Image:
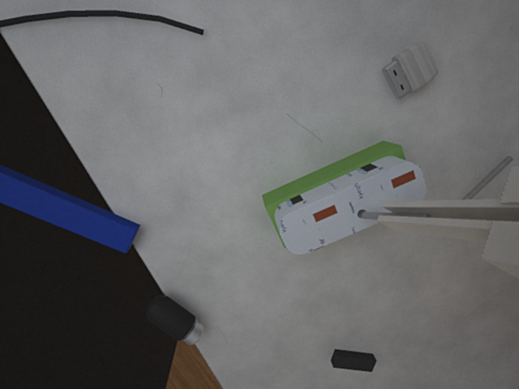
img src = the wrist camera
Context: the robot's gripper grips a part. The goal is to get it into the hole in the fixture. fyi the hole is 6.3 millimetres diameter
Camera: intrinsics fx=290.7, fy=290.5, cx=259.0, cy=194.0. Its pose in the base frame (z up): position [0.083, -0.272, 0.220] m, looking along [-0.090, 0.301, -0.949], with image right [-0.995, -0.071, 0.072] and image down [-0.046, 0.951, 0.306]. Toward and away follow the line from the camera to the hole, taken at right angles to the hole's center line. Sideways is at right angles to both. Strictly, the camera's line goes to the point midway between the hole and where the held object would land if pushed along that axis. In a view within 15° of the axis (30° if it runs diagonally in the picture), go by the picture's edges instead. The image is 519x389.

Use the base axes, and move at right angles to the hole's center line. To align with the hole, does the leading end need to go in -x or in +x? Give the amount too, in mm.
0 mm
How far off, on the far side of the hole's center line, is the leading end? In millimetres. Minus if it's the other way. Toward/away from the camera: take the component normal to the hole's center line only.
0
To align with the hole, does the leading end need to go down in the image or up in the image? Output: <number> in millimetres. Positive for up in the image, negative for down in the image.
0
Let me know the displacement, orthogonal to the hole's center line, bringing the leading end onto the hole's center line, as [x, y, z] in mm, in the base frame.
[0.4, 0.3, 0.0]
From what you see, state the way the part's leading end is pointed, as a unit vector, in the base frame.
[0.14, 0.35, -0.93]
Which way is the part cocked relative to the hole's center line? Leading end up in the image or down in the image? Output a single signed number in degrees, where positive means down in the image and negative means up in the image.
21
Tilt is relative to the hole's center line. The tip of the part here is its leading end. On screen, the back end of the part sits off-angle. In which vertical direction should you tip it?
Down
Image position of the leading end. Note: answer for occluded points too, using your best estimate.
(364, 215)
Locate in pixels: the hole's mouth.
(362, 213)
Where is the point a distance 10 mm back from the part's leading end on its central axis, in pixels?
(374, 215)
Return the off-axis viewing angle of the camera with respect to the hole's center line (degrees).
32
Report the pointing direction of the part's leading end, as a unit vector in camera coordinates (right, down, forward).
[-0.23, 0.04, 0.97]
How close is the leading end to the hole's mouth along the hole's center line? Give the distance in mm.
3 mm
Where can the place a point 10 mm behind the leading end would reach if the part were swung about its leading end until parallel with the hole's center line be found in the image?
(371, 221)
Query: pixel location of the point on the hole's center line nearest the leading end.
(364, 215)
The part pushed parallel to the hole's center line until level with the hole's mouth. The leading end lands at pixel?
(362, 213)
